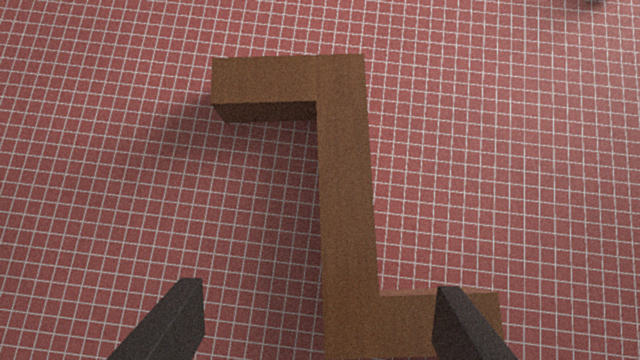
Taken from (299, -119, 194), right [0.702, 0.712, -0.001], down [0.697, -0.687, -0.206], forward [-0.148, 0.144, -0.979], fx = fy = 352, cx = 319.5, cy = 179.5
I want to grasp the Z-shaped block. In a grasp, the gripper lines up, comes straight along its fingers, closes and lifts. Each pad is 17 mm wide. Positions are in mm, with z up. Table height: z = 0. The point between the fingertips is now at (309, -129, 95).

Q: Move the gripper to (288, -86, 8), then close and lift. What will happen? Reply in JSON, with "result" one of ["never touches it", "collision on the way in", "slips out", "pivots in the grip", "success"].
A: {"result": "success"}

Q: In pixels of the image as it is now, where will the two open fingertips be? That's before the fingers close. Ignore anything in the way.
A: (291, 193) and (406, 196)

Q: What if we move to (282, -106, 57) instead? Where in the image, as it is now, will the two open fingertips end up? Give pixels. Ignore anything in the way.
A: (235, 198) and (391, 203)

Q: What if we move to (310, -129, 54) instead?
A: (240, 292) and (401, 297)

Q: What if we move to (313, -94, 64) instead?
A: (311, 231) and (479, 236)

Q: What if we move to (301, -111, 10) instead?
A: (275, 244) and (394, 248)

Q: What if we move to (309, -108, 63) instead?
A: (277, 250) and (445, 255)

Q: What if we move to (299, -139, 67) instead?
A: (189, 294) and (366, 300)
